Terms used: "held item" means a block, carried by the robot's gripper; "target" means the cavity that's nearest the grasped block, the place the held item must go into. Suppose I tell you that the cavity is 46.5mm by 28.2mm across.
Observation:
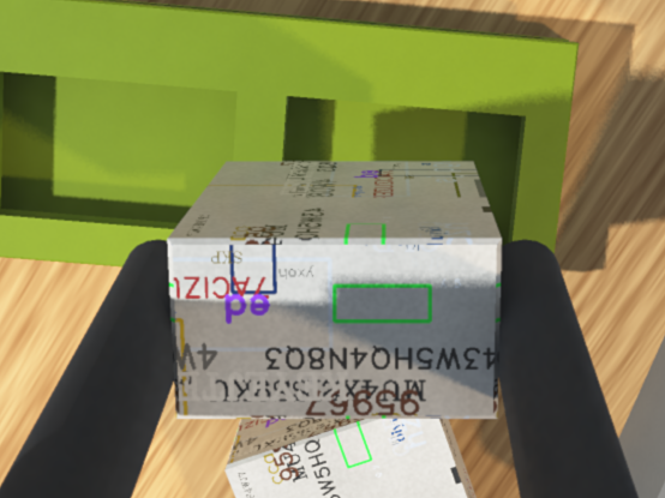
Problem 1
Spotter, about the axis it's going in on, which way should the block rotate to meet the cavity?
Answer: Clockwise
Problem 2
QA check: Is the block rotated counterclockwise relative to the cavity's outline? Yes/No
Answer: Yes
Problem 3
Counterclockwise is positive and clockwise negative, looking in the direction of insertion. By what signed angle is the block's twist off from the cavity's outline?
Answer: +5°
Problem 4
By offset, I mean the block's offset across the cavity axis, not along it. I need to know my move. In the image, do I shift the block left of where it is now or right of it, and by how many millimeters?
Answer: Right of it, 9.3 mm
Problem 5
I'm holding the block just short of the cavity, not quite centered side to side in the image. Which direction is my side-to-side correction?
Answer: Rightward.
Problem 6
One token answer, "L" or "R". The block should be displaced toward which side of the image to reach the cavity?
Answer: R
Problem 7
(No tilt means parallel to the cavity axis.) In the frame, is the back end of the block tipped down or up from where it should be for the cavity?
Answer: down
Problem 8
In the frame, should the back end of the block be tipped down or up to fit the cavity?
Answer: up
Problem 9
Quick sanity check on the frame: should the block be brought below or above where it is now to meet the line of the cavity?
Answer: Above
